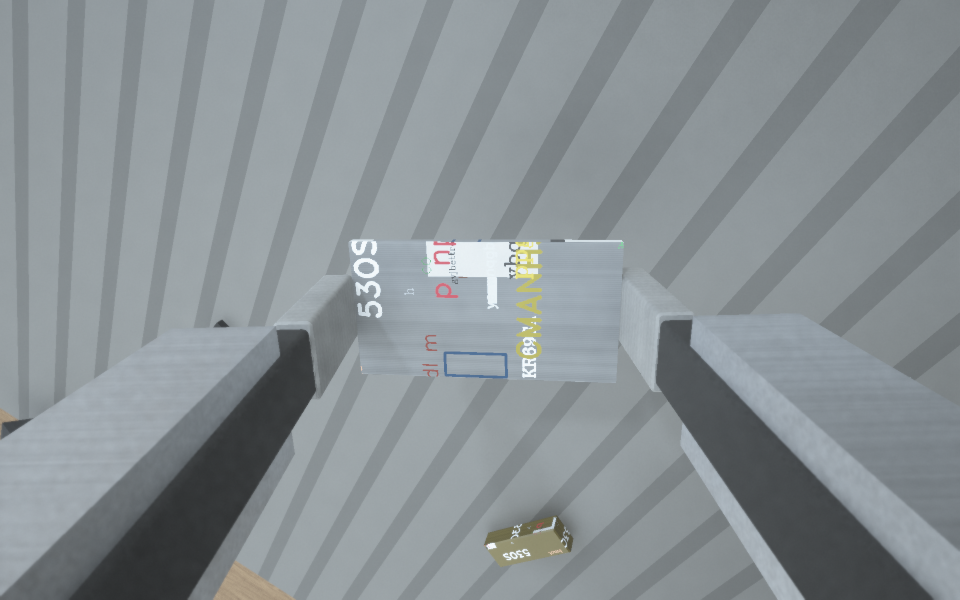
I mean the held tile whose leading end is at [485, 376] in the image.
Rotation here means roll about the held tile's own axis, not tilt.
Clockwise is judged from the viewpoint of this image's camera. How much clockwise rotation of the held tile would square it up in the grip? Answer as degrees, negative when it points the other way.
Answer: -7.7

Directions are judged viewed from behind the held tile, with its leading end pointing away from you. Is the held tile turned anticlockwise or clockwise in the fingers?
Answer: clockwise

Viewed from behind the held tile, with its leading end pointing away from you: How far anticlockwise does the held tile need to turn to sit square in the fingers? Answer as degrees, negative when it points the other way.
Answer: 7.7

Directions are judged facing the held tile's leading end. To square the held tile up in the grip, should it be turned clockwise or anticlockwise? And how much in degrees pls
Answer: clockwise, 7.7 degrees
